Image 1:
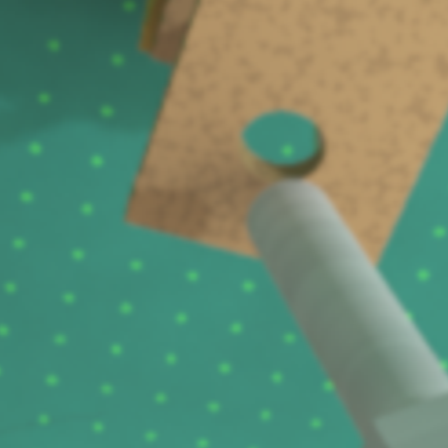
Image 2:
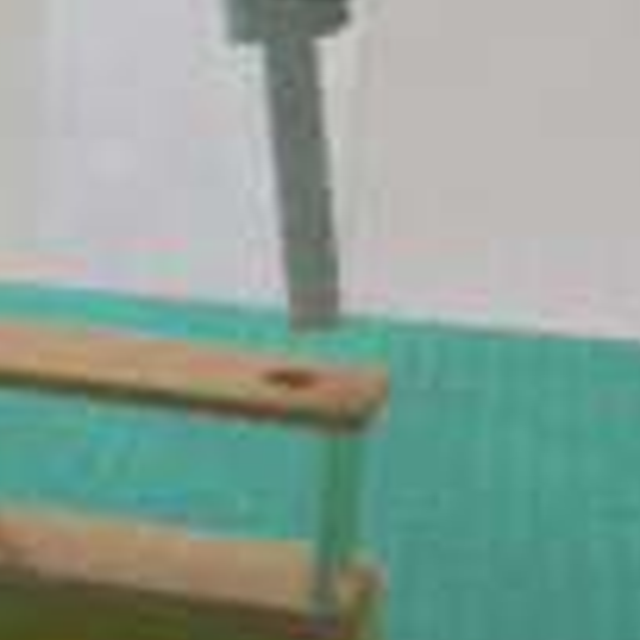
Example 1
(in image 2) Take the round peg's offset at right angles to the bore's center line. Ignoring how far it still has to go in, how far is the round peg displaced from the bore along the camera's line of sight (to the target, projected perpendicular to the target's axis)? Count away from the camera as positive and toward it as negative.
+1.2 mm
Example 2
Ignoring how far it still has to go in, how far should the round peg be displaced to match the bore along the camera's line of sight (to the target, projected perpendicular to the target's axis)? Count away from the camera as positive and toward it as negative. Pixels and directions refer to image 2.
-1.2 mm
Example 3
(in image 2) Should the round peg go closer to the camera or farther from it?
Closer
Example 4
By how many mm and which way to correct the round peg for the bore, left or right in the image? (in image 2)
3.6 mm left
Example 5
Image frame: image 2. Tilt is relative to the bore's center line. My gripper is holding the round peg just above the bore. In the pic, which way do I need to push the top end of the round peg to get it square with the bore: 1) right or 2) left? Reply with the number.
1
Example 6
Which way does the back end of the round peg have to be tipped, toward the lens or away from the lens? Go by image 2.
Toward the lens
